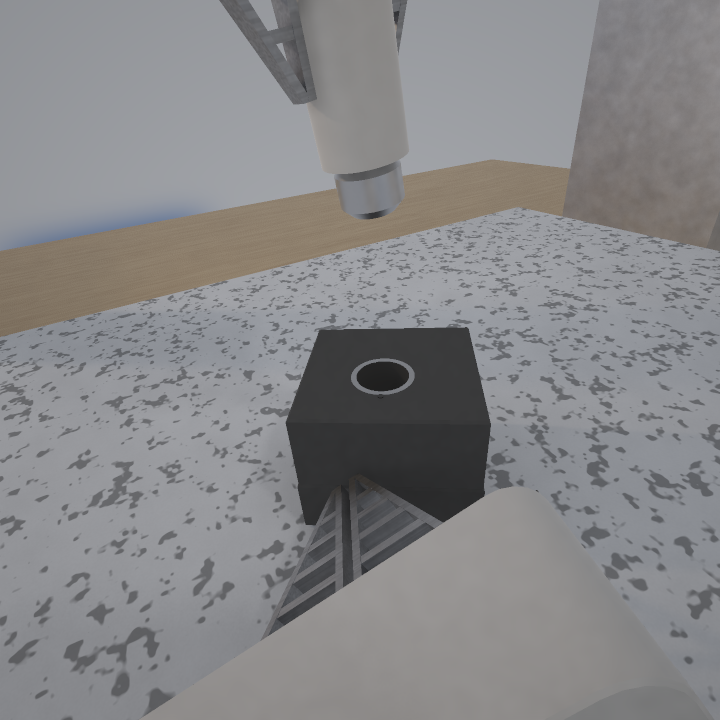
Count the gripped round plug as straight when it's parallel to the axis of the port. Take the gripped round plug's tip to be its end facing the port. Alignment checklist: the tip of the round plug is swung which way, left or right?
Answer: right

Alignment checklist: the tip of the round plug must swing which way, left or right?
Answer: left

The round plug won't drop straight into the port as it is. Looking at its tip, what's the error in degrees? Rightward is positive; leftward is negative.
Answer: +7°

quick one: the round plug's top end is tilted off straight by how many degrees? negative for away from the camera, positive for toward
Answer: +7°

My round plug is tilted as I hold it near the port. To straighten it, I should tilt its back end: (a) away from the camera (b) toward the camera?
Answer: a

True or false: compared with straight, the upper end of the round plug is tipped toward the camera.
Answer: True
